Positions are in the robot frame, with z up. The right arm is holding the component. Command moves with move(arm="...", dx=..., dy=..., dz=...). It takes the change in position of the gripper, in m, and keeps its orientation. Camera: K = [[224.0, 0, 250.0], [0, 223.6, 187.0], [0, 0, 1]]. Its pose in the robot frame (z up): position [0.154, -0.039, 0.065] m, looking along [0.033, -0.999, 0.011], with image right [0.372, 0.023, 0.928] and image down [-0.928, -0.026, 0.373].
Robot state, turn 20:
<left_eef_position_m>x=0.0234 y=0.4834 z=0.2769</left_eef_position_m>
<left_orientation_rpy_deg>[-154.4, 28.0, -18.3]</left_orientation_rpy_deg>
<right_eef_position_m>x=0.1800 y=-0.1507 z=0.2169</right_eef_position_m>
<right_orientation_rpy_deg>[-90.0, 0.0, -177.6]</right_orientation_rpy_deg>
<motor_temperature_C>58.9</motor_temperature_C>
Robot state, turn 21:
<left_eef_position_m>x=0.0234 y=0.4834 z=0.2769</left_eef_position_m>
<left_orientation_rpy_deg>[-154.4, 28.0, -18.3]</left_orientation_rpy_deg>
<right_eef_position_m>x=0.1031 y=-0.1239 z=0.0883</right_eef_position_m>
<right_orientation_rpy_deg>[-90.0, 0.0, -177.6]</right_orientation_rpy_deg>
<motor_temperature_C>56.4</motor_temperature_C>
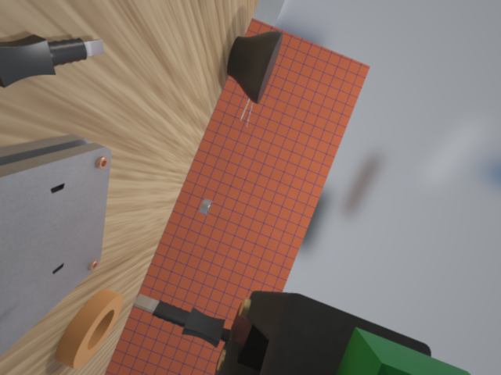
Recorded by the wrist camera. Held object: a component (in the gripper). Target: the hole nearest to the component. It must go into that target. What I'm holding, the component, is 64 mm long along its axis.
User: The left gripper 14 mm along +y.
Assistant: move(arm="left", dx=0.0000, dy=0.0140, dz=0.0000)
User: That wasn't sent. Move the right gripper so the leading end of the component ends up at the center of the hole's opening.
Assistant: move(arm="right", dx=0.0001, dy=0.0001, dz=-0.0300)
